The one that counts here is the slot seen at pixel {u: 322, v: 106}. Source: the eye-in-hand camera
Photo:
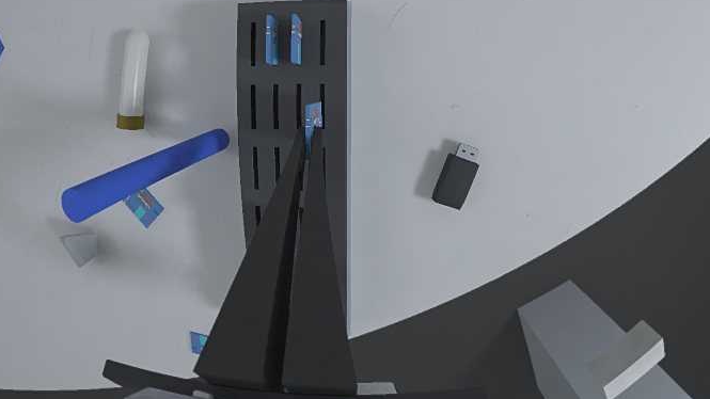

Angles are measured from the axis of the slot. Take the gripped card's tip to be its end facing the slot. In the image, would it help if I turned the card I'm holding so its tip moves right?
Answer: No
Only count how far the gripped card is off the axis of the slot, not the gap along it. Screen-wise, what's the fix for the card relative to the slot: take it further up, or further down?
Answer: Take it further up on the screen.
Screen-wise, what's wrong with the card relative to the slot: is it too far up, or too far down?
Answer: It's too far down on the screen.
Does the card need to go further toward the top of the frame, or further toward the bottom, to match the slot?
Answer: Further toward the top
